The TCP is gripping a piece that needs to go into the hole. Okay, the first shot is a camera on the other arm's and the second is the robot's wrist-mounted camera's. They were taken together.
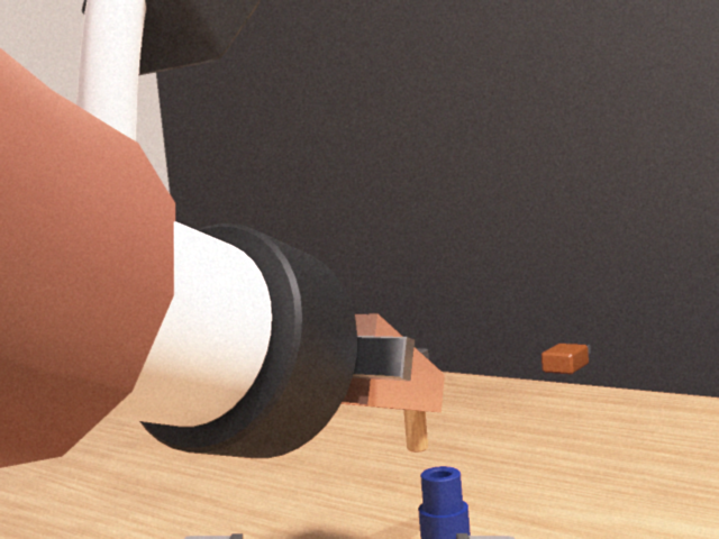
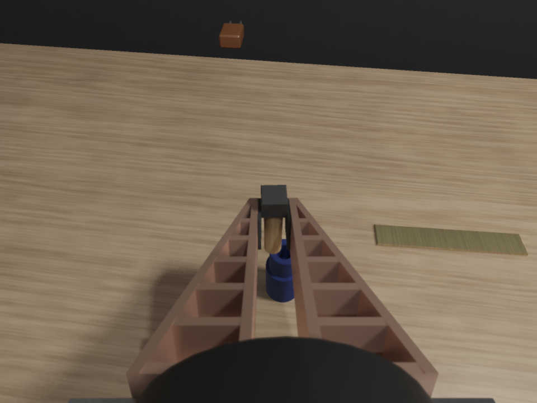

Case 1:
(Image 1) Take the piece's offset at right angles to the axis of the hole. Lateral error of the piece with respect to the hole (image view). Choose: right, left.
Left
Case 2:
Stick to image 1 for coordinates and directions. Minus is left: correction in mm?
8 mm
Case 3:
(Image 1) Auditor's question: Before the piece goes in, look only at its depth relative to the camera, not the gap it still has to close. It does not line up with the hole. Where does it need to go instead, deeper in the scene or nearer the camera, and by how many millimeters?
Deeper in the scene, 1 mm
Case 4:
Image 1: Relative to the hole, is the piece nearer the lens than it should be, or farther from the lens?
Nearer
